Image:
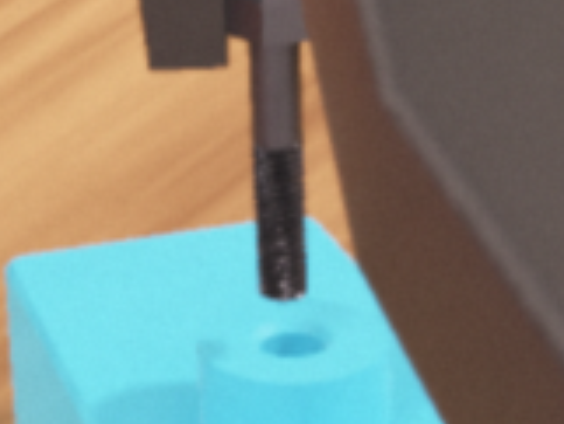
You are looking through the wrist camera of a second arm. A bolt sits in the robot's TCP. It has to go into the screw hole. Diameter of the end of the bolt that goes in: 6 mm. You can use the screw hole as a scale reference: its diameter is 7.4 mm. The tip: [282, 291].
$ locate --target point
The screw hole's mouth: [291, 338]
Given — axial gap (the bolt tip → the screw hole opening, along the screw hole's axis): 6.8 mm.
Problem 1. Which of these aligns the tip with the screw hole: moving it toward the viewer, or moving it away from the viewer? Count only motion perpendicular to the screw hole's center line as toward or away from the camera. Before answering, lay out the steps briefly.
Tip at [282, 291], screw hole at [291, 338]
Gap along the axis ≈ 6.8 mm
Pushed straight in, it lands at [284, 347]
Its miss has a component of 8.8 px toward the viewer
Scale that way ≈ 4.03 px/mm
Offset = 8.8 / 4.03 = 2.2 mm
Final answer: away
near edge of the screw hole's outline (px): [292, 353]
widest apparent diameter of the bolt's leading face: 52 px
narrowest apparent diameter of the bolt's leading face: 23 px
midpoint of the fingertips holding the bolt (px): [273, 49]
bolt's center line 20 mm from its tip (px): [277, 123]
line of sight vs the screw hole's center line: 64°
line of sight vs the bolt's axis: 65°
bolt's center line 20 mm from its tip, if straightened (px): [276, 123]
